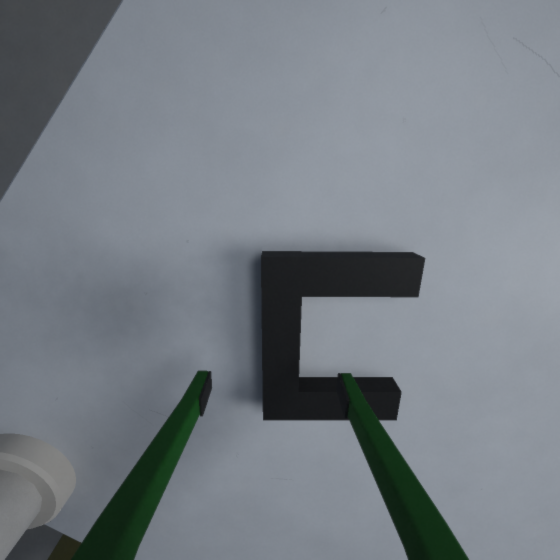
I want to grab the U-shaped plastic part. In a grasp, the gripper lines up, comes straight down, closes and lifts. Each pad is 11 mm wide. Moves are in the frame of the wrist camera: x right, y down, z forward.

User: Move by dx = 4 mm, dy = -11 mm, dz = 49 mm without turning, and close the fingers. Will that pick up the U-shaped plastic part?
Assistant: Yes

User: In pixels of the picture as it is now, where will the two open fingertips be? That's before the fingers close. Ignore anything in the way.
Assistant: (234, 338) and (328, 340)
